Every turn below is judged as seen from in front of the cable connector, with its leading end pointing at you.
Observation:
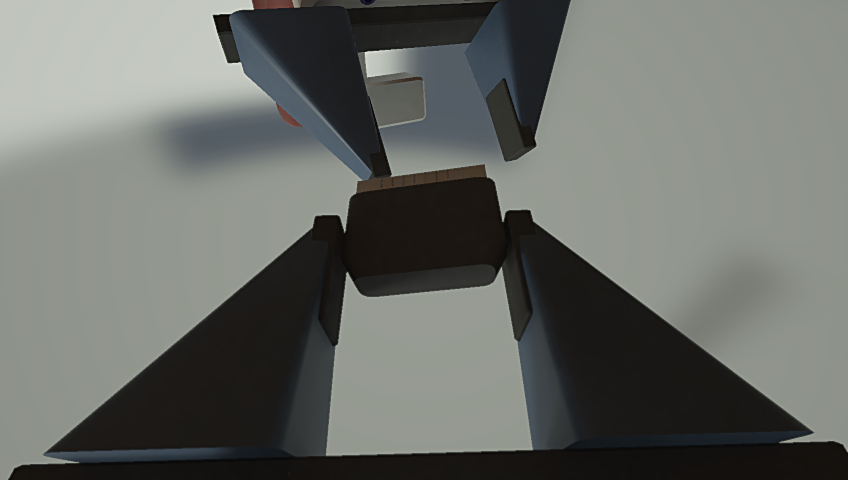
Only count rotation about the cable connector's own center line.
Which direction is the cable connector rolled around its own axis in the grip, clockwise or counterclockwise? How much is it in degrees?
Clockwise, 8.1°

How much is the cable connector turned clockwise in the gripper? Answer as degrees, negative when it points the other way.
8.1
